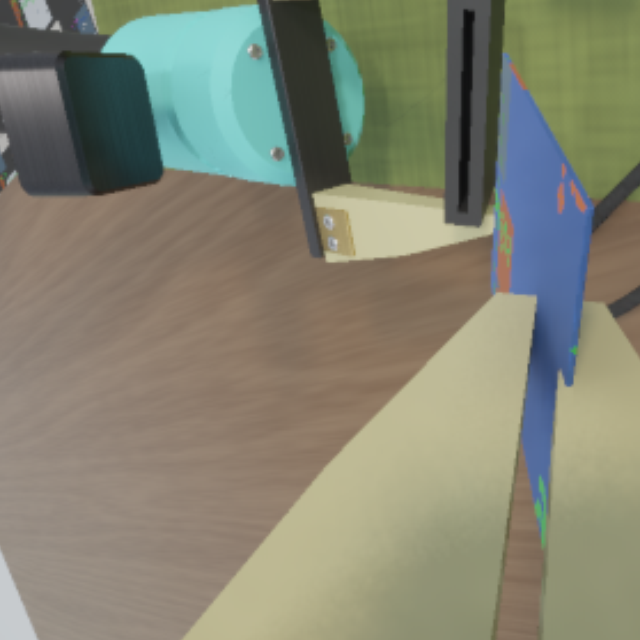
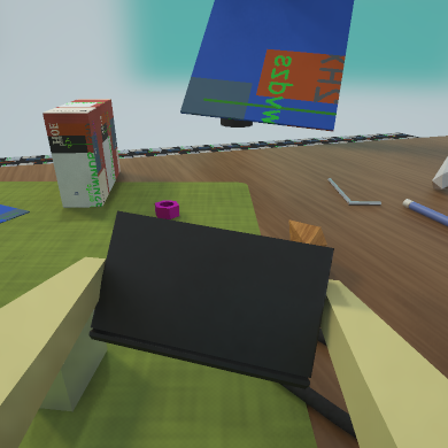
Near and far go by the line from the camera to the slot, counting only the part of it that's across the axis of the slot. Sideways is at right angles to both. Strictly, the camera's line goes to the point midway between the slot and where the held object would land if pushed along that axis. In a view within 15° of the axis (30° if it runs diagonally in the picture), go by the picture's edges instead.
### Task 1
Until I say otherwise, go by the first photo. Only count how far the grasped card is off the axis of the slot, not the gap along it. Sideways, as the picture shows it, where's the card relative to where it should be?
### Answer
Too far right
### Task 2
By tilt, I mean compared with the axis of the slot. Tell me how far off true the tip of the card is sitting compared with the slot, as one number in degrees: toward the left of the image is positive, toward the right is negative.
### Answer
11°
